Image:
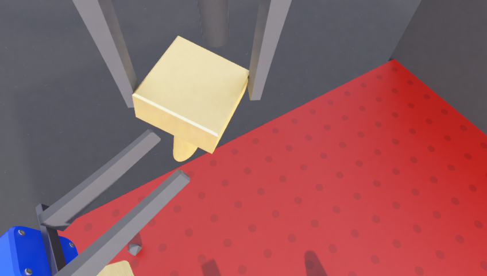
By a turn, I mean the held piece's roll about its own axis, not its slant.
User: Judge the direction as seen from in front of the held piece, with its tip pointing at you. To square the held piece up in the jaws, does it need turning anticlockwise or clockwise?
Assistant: Clockwise
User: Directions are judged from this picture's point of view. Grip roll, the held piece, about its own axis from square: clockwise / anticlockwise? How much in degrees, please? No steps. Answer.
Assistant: 30.5 deg clockwise
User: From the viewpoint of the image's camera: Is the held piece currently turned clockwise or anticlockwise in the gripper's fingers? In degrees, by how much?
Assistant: 30.5 deg clockwise
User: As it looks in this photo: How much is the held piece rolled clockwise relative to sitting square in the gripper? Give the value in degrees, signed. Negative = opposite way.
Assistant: +30.5
